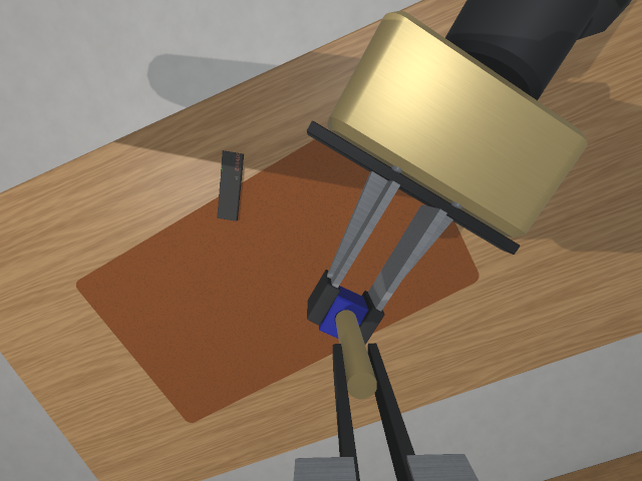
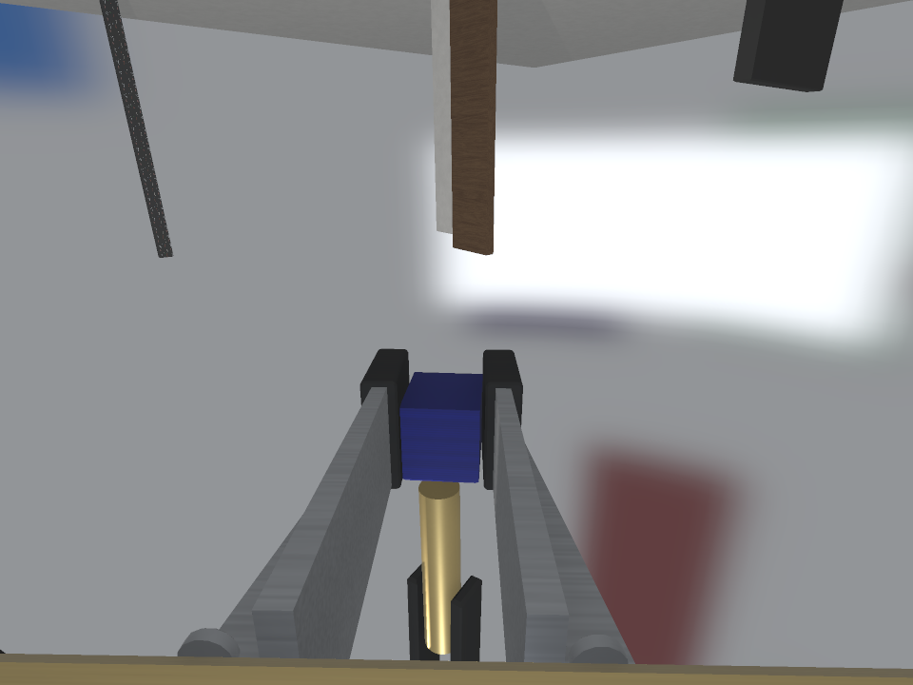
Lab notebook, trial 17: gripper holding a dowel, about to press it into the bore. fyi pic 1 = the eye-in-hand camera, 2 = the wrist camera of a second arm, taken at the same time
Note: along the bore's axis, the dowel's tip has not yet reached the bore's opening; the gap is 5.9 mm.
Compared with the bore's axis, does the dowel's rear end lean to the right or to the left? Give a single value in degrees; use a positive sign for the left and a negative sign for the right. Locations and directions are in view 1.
-1
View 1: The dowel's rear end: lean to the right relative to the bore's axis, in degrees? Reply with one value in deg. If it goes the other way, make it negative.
1
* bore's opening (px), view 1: (344, 319)
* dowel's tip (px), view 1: (345, 319)
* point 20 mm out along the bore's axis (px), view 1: (348, 339)
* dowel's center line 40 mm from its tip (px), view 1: (357, 368)
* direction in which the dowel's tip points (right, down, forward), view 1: [-0.03, -0.21, 0.98]
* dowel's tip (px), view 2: (439, 486)
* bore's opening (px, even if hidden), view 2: (444, 461)
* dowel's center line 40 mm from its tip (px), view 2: (442, 611)
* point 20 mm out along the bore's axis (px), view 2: (445, 527)
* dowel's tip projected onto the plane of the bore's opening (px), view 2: (438, 466)
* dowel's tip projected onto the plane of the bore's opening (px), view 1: (344, 314)
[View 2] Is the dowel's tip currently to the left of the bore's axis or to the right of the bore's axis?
left
